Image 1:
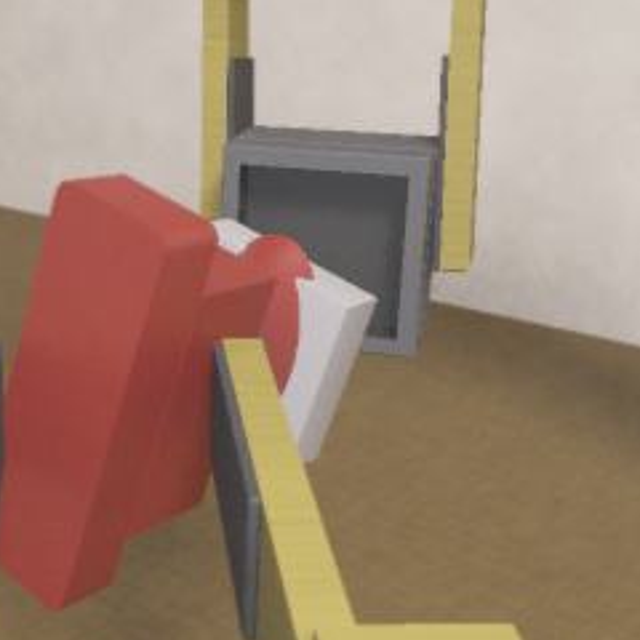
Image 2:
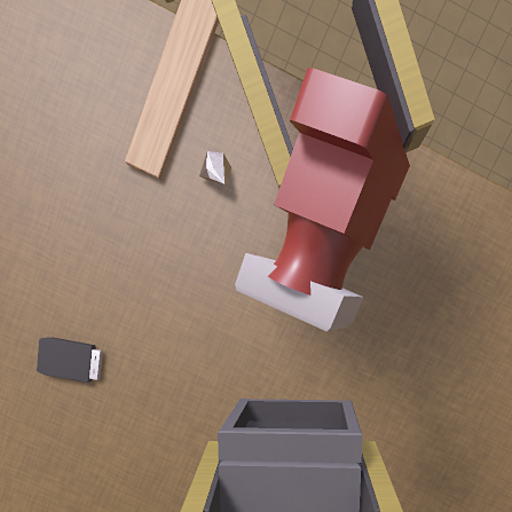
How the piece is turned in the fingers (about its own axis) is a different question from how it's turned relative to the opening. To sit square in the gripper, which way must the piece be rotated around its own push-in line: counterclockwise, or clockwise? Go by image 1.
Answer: It must be rotated counterclockwise, by 20 degrees.

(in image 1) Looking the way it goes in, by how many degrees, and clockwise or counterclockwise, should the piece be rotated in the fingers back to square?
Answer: It should be rotated 20° counterclockwise back to square.

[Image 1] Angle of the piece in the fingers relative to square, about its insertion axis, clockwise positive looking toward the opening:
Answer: +20°

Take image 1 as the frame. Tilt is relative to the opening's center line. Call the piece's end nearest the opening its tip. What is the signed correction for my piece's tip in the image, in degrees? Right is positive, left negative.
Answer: -21°

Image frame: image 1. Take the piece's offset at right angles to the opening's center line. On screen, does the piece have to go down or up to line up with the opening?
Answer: Up

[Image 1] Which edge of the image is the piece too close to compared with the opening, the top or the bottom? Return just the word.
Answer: bottom

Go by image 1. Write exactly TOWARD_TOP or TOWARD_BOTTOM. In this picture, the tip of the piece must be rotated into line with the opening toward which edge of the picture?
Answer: TOWARD_TOP

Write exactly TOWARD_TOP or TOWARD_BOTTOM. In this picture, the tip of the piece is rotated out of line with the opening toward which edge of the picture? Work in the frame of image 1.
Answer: TOWARD_BOTTOM

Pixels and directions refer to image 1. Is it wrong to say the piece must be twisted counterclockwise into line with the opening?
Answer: No
